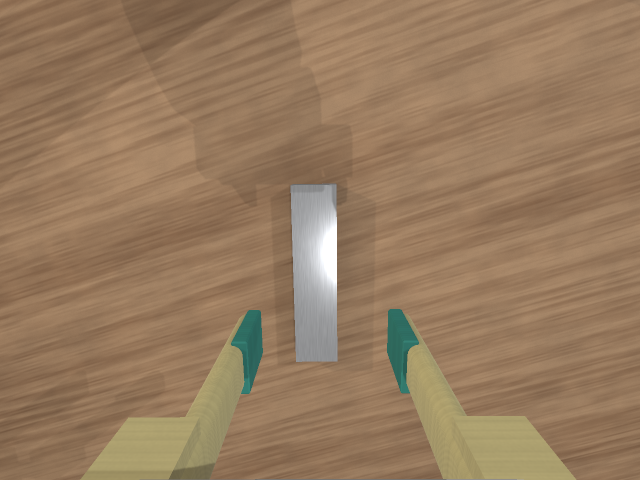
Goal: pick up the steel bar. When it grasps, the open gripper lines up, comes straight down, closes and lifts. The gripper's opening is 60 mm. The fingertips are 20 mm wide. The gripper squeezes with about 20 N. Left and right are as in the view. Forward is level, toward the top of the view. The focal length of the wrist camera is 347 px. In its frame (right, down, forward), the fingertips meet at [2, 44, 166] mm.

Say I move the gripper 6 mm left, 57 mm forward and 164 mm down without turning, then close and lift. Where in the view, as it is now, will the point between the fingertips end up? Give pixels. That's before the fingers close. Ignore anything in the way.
[317, 189]

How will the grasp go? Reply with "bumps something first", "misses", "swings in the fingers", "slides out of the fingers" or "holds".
swings in the fingers

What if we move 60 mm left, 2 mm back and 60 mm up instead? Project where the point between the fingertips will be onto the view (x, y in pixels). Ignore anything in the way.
[133, 425]

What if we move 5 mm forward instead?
[324, 321]

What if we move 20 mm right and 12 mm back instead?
[365, 355]

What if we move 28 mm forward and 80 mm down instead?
[324, 239]

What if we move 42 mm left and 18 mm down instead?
[244, 315]

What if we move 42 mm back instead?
[324, 409]

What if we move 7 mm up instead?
[324, 339]

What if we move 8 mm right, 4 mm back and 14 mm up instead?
[343, 356]
